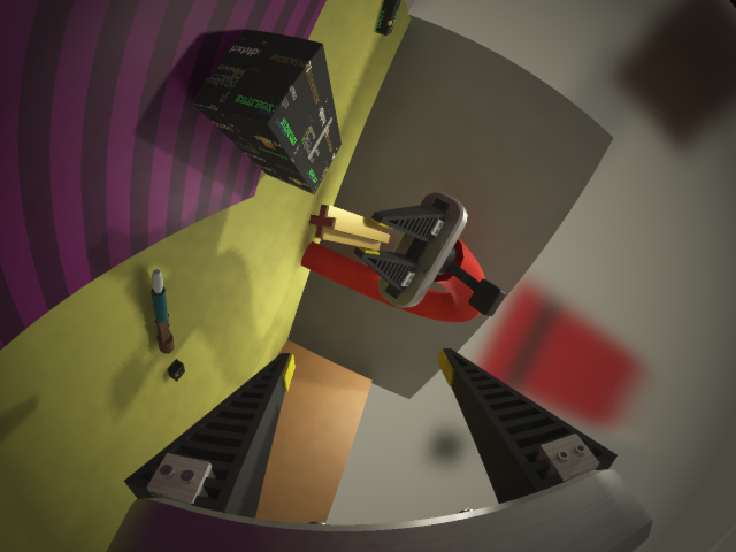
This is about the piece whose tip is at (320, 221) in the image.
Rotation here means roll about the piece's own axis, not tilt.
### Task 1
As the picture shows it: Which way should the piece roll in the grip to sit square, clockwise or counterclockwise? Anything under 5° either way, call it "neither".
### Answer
Clockwise
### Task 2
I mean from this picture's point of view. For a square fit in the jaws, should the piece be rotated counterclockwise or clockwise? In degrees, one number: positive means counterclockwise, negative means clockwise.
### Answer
-19
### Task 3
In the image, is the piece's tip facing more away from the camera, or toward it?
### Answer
Toward
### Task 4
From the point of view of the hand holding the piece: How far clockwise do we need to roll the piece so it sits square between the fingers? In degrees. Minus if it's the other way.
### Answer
-19
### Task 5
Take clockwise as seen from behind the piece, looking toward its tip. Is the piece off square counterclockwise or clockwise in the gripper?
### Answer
Clockwise
